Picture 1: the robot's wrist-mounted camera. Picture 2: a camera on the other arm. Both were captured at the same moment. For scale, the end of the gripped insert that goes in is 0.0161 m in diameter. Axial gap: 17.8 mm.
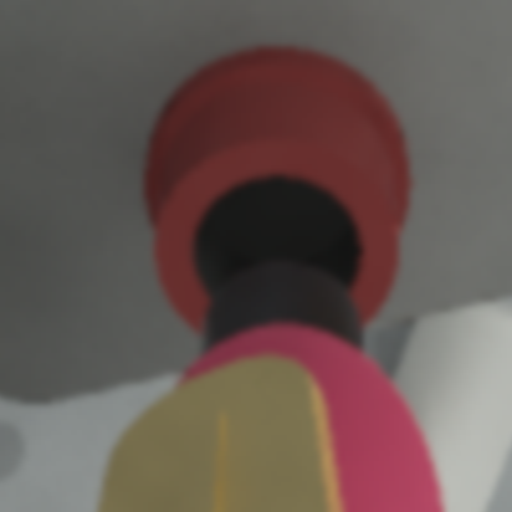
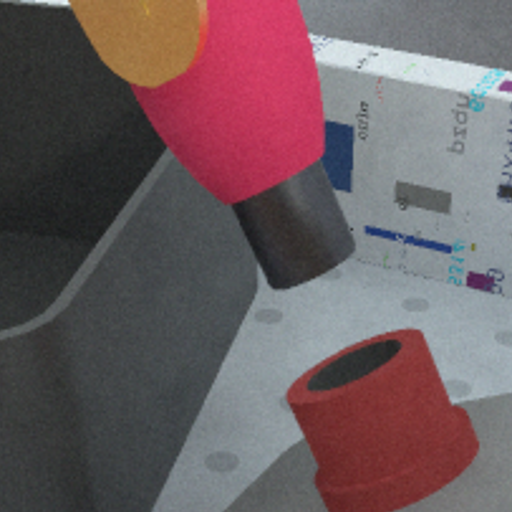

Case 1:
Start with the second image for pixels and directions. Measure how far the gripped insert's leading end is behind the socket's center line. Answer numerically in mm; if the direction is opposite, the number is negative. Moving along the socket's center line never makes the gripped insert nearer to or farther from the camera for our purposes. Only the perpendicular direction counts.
0
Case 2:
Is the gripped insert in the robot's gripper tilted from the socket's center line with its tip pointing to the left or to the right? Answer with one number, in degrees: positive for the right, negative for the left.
+1
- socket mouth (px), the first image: (277, 252)
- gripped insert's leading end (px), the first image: (282, 328)
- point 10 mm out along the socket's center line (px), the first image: (277, 295)
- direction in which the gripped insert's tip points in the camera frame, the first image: [-0.04, -0.46, 0.89]
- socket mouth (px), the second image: (353, 365)
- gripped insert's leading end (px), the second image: (314, 268)
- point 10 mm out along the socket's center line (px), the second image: (330, 312)
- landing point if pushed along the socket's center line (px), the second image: (356, 364)
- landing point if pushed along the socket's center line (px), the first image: (282, 250)
